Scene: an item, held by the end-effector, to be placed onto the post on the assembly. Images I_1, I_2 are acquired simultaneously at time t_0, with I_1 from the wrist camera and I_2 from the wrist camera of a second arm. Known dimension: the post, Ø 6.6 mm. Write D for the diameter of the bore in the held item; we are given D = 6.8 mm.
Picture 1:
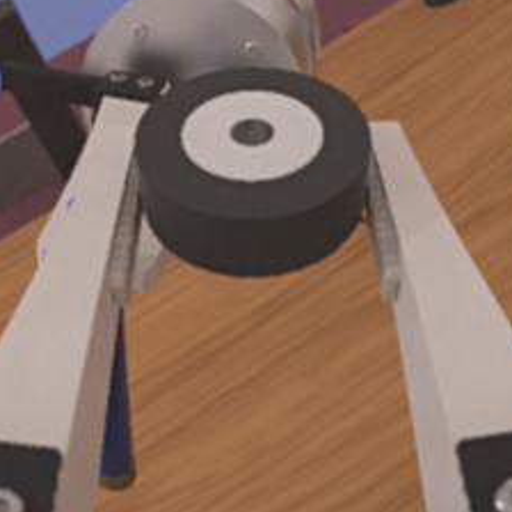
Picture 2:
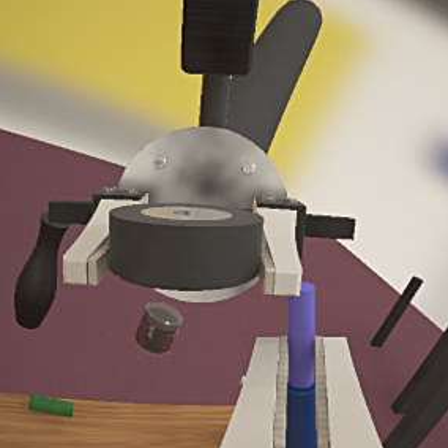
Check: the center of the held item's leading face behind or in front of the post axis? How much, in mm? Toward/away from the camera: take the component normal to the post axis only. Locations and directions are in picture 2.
0 mm
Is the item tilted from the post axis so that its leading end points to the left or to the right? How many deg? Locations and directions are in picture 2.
left, 6°
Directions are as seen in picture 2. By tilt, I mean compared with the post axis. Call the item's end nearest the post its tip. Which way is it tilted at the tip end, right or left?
left
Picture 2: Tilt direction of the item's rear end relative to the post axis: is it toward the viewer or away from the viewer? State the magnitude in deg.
away, 4°
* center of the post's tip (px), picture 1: (86, 206)
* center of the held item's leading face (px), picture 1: (253, 195)
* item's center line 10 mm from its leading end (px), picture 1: (252, 148)
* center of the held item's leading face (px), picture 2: (184, 268)
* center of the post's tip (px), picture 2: (301, 286)
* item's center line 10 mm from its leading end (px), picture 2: (186, 226)
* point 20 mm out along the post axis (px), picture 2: (301, 204)
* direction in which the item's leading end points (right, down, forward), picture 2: [-0.10, 0.96, 0.26]
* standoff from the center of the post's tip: 6 mm
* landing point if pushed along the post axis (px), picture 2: (186, 292)
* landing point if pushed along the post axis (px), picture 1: (250, 222)
